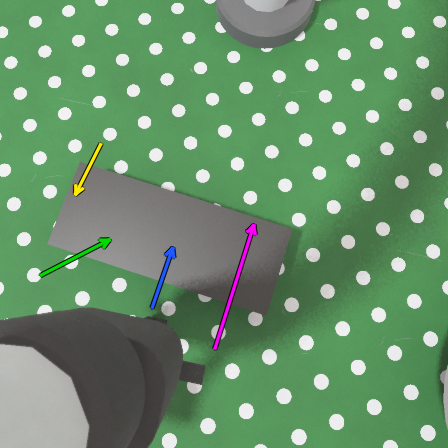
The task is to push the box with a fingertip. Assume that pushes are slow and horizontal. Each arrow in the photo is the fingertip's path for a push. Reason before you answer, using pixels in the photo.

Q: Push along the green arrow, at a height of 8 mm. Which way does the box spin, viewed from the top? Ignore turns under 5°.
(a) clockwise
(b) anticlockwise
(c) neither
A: Center of mass: [173, 239]
Path: [41, 275] to [109, 240]
Looking along the push, its line passes 26 mm left of the center of mass.
Pushing on the left turns it clockwise.
Answer: a
